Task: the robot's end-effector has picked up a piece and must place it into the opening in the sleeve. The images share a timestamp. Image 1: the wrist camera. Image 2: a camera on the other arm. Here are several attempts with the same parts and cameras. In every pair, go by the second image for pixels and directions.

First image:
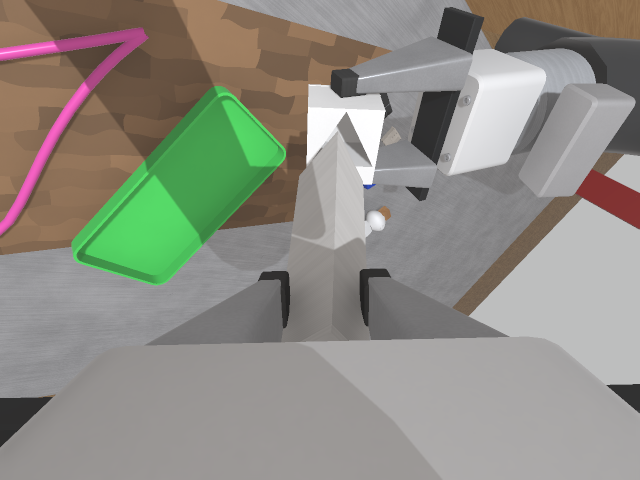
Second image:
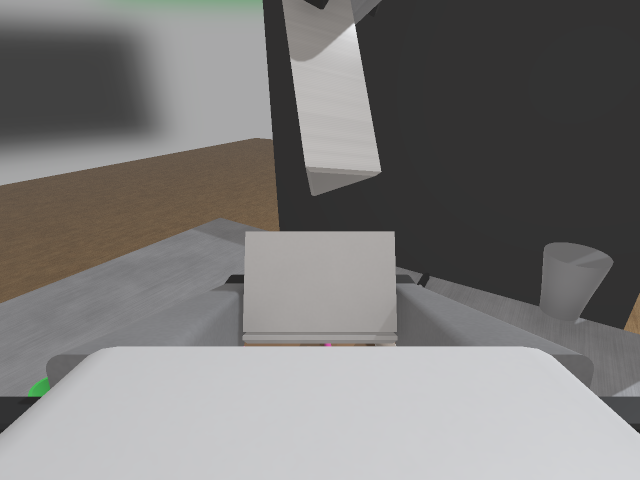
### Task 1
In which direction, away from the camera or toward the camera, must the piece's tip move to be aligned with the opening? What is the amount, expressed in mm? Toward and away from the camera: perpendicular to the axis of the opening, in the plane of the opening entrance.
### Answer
Toward, 6 mm
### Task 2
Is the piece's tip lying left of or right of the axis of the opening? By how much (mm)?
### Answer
Right, 5 mm
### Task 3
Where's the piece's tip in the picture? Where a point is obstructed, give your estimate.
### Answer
(333, 182)
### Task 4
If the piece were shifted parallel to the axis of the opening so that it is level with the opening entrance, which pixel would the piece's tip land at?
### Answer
(333, 241)

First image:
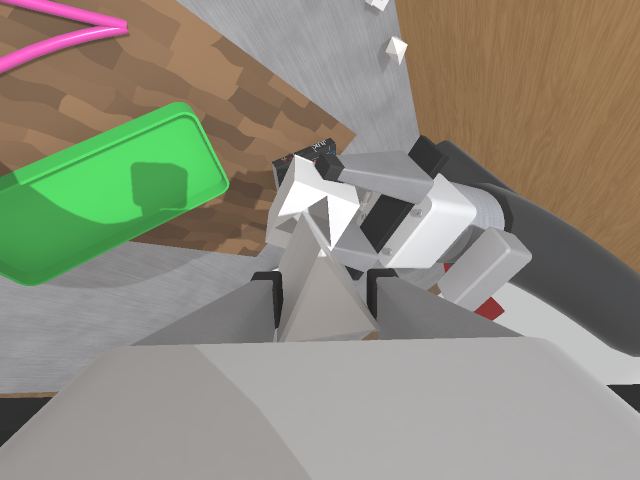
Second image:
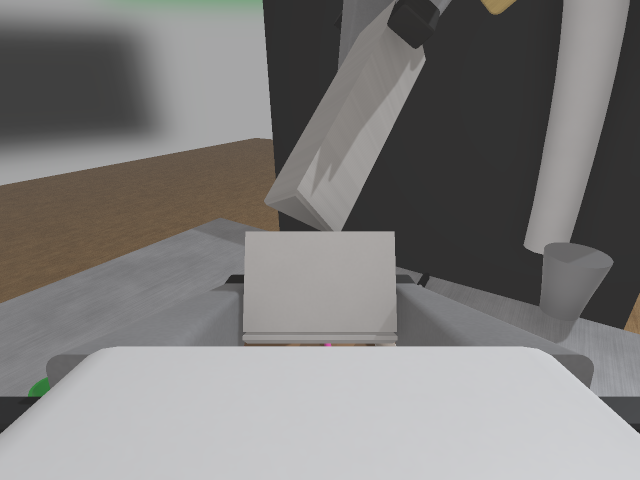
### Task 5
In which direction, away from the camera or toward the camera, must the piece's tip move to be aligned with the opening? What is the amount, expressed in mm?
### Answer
0 mm
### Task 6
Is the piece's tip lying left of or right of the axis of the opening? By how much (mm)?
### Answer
Left, 7 mm
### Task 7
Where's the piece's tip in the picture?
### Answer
(297, 213)
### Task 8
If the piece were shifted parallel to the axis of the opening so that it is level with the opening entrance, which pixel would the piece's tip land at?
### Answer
(297, 239)
